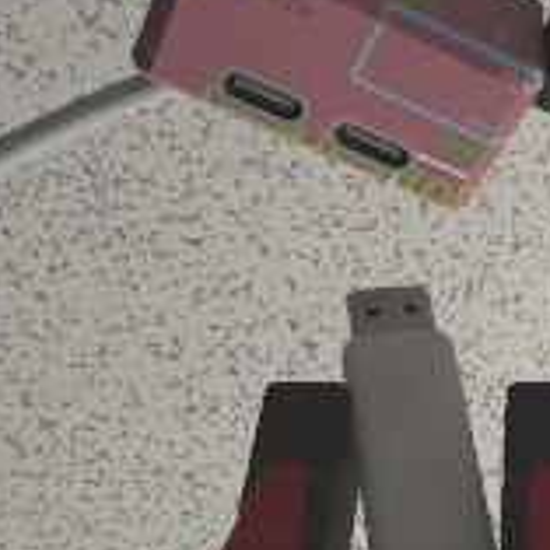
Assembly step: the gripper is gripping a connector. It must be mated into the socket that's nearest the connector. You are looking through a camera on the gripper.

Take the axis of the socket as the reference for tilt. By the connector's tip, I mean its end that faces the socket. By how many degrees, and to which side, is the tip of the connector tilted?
13.5° to the left

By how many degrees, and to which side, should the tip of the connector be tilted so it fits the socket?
13.5° to the right

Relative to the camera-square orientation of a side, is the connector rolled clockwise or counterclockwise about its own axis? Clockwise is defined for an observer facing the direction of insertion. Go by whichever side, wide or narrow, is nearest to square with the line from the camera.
clockwise

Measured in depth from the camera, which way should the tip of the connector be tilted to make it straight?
Away from the camera

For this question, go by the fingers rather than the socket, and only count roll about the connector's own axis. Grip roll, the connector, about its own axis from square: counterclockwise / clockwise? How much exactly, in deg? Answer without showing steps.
clockwise, 6.7 deg

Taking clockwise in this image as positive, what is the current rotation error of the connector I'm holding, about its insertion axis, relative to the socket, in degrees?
-24.2°

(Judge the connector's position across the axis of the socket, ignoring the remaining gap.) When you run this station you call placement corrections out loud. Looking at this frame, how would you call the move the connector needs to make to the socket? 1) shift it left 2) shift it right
1

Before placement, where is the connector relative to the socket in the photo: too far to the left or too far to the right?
It's too far to the right.

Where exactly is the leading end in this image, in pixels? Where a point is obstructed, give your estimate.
(387, 293)

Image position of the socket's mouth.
(372, 146)

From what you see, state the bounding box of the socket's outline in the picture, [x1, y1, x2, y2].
[334, 124, 410, 168]

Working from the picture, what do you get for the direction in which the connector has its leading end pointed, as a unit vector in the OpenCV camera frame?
[-0.19, -0.79, 0.58]

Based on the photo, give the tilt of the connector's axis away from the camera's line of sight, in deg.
48.6 deg

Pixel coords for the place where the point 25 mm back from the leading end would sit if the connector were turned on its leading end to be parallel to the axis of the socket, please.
(359, 490)

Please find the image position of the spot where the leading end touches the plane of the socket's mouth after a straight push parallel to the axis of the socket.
(407, 150)
